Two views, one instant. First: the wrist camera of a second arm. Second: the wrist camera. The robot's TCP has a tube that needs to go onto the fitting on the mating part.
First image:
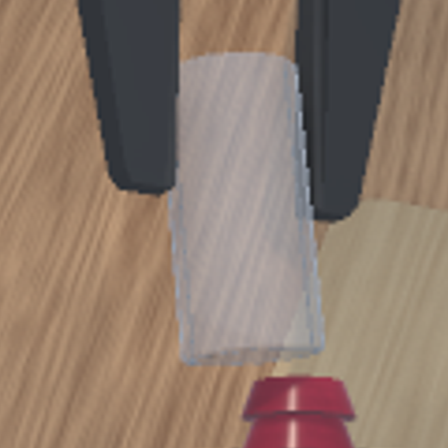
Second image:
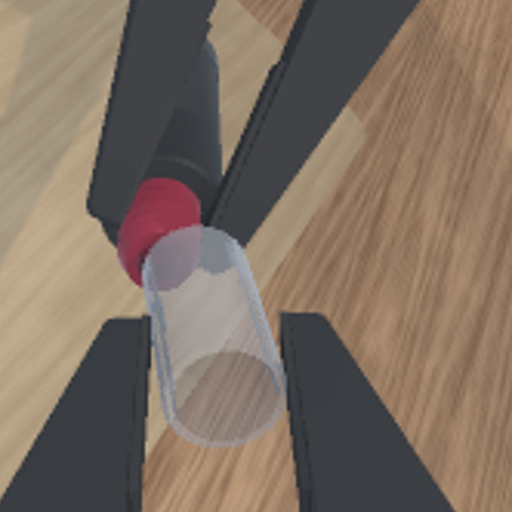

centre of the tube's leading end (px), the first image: [253, 357]
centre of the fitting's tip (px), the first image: [298, 382]
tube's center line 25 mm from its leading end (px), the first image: [231, 118]
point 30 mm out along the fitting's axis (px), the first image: [298, 104]
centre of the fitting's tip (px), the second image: [158, 263]
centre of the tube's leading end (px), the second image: [195, 272]
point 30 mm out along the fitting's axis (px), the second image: [150, 388]
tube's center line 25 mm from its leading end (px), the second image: [219, 373]
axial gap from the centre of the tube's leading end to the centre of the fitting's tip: 2.3 mm
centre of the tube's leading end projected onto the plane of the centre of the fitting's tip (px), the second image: [195, 264]
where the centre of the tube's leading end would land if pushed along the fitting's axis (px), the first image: [253, 379]
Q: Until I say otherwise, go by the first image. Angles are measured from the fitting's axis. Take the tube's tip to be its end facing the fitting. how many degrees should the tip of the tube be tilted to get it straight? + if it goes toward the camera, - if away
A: +3.7°
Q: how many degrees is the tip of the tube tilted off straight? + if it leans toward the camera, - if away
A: -3.7°
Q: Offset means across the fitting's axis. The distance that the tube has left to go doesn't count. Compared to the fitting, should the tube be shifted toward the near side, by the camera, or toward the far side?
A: Toward the far side, 2.2 mm.
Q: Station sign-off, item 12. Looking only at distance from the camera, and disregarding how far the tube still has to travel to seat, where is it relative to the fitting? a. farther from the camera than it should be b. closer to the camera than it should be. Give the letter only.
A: b
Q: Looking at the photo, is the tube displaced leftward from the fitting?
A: Yes
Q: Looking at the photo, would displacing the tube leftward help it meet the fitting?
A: No
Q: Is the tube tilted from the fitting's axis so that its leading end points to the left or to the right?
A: right
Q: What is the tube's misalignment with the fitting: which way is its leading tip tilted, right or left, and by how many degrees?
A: Right, 5.6 degrees
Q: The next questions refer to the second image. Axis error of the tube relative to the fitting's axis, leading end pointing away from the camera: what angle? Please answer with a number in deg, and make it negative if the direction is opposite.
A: 0.9
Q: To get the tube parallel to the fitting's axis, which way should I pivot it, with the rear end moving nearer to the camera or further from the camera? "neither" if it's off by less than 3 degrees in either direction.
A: neither
